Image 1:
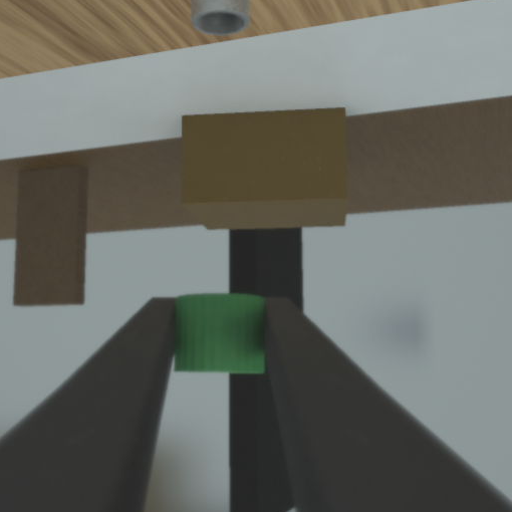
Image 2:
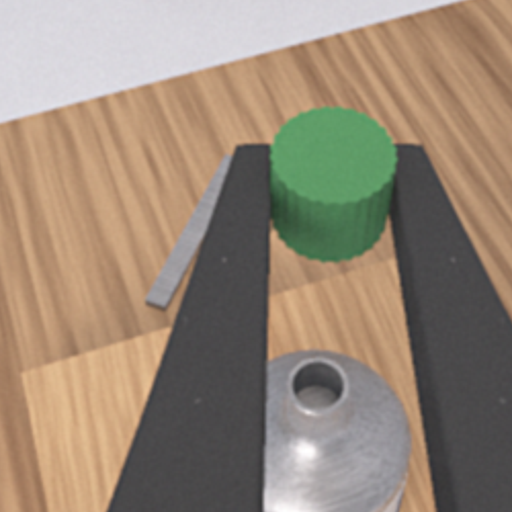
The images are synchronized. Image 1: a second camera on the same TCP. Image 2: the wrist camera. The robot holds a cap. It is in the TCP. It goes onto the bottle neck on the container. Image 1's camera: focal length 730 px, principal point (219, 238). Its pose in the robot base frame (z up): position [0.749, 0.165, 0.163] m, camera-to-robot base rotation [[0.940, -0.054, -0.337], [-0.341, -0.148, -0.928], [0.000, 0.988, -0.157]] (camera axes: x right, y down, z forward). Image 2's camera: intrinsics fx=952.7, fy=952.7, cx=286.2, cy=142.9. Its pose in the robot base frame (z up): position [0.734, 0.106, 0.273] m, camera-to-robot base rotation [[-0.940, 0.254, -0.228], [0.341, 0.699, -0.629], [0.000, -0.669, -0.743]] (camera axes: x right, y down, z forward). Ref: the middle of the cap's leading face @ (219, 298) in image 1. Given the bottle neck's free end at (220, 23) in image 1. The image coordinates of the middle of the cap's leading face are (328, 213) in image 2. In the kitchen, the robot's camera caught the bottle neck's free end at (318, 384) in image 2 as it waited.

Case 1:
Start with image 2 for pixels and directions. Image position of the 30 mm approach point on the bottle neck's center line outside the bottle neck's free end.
(321, 308)
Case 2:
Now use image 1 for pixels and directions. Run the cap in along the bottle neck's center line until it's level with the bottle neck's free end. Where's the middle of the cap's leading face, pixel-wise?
(219, 17)
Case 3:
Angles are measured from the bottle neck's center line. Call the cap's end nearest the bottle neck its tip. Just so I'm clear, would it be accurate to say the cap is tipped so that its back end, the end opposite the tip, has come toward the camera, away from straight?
Yes
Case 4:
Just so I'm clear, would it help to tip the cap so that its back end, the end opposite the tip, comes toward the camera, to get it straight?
No
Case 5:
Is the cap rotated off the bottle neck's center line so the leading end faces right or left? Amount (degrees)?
Right, 1 deg
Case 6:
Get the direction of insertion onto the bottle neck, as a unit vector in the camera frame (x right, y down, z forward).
[0.00, -0.99, 0.16]
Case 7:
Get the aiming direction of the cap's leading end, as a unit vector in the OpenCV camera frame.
[0.01, -0.98, 0.19]
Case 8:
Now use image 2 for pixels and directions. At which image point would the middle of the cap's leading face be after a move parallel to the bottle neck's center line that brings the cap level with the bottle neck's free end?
(318, 398)
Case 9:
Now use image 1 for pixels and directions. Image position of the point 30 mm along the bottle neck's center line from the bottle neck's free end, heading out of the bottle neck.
(220, 149)
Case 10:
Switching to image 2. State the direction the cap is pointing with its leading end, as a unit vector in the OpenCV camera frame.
[-0.01, 0.64, 0.77]
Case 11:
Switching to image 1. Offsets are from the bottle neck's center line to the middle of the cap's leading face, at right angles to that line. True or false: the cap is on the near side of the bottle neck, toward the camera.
True
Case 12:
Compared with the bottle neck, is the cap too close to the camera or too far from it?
Too close
